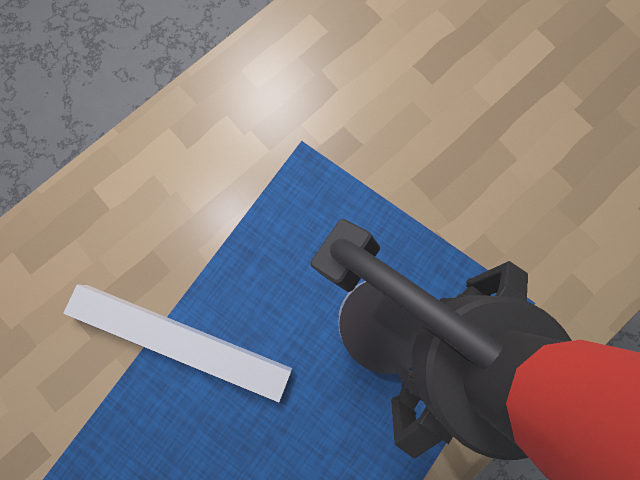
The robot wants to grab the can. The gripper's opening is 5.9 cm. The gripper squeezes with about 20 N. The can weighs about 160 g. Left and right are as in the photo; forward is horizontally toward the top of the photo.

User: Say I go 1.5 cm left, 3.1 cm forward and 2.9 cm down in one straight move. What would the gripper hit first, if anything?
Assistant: The can
